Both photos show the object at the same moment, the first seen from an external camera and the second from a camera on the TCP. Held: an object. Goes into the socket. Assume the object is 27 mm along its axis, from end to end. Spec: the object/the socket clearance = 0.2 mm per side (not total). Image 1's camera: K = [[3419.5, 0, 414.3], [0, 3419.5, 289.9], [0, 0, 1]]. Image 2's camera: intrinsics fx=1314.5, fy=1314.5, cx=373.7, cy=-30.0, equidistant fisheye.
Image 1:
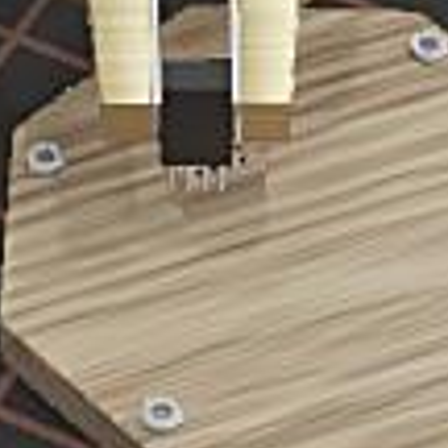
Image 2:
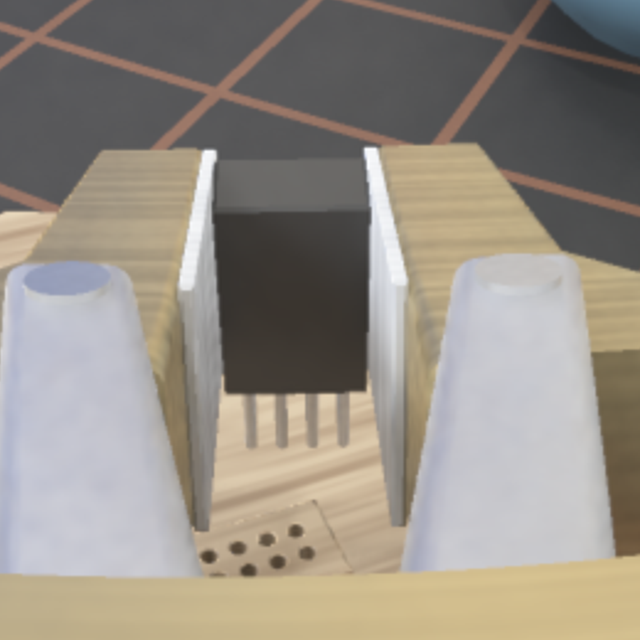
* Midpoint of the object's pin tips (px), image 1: (196, 183)
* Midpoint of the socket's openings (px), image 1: (217, 160)
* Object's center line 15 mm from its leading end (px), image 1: (196, 122)
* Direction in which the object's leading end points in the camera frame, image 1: [-0.05, 0.60, 0.80]
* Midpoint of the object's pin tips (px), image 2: (297, 433)
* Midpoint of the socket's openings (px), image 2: (258, 554)
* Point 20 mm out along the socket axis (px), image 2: (247, 390)
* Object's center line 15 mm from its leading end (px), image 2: (293, 303)
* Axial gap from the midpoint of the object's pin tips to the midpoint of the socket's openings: 5.3 mm
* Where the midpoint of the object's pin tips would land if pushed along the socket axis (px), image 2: (298, 472)
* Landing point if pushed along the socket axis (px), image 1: (196, 203)
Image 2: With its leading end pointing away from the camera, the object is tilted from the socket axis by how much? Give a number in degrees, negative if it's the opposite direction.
0
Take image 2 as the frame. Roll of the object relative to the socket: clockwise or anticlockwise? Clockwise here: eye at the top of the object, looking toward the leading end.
Clockwise
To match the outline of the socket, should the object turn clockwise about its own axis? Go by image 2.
No
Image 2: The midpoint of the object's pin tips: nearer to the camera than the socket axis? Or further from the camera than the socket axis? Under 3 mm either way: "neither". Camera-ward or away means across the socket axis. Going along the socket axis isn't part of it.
Further
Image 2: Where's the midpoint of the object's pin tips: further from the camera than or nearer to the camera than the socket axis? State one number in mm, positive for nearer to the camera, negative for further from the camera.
-8.8
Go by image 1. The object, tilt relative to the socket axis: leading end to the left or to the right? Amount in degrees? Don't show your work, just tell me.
0°
